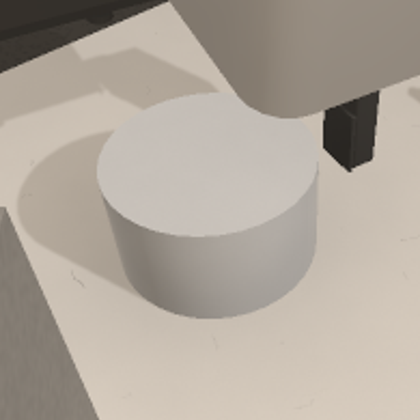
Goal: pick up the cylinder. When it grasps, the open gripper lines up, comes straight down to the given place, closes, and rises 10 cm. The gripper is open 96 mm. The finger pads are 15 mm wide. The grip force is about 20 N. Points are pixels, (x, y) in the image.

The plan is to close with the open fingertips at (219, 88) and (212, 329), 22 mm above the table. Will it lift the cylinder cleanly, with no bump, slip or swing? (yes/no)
yes
